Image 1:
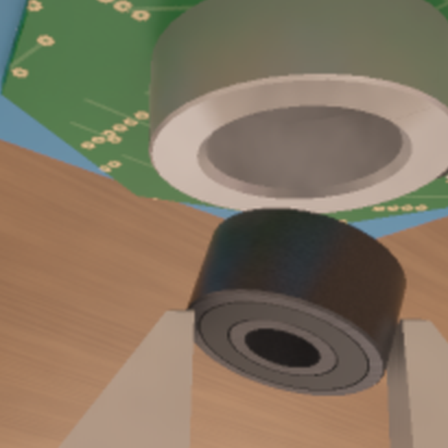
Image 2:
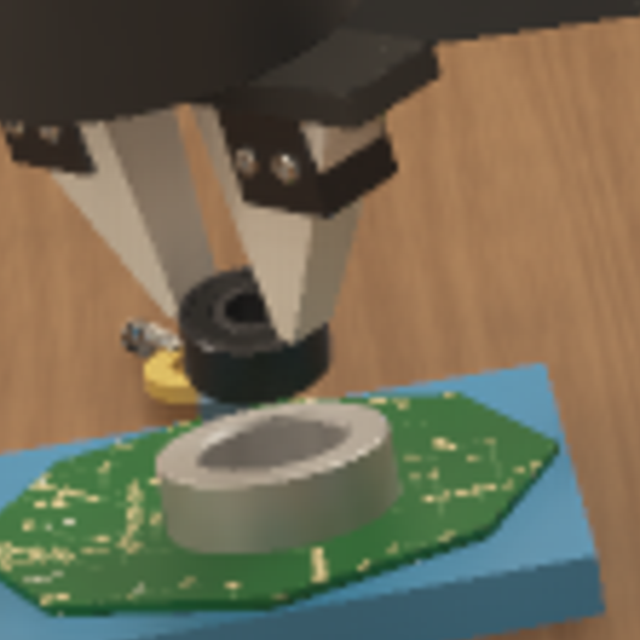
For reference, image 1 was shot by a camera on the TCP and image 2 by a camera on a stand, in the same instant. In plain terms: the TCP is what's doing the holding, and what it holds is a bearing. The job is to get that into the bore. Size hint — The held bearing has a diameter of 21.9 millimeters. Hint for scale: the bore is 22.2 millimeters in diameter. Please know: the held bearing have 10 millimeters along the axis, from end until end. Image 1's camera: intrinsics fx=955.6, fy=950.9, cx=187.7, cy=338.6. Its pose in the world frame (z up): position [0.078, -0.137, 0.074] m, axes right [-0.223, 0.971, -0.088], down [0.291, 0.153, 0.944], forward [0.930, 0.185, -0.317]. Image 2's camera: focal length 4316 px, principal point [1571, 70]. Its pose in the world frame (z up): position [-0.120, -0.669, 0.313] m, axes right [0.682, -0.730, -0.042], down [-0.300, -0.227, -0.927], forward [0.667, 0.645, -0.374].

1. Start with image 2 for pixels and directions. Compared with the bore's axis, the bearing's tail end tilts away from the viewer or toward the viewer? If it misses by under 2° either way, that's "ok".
Toward

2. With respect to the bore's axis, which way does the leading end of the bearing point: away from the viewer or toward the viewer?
Away

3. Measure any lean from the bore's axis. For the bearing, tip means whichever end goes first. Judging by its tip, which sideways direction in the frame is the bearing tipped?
Left
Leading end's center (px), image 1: [306, 268]
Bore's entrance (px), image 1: [303, 157]
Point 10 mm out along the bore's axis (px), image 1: [304, 240]
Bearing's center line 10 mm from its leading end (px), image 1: [282, 346]
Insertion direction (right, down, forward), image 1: [0.01, -0.97, 0.25]
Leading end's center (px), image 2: [258, 360]
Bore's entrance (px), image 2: [272, 441]
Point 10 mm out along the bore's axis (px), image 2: [262, 381]
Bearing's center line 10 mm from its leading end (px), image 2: [252, 309]
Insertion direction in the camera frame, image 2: [0.07, 0.96, 0.28]
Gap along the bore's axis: 13.4 mm
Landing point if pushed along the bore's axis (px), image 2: [272, 441]
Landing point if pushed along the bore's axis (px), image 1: [303, 157]

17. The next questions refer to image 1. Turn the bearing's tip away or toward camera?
toward
